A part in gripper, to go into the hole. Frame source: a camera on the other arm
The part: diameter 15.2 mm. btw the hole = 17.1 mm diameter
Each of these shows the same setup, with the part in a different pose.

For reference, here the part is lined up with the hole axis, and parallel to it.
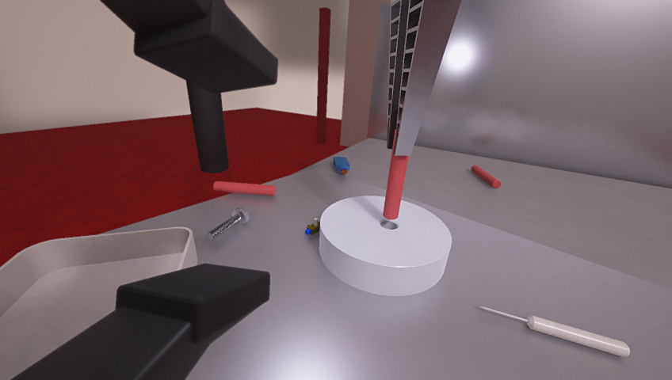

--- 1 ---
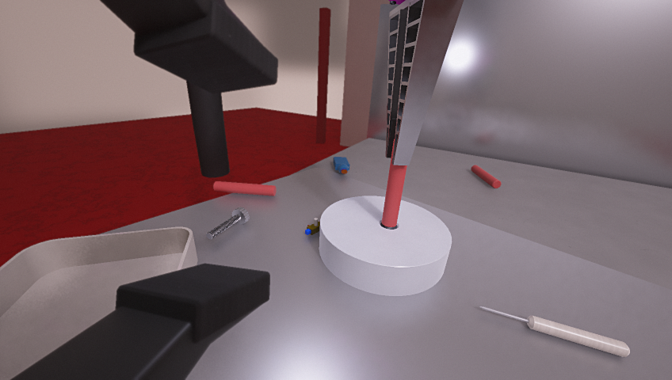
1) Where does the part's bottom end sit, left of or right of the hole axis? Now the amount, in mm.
Left, 0.1 mm

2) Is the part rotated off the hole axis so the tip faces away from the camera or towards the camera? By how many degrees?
0°

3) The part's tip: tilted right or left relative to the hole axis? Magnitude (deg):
0°
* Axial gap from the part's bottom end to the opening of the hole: 0.2 mm
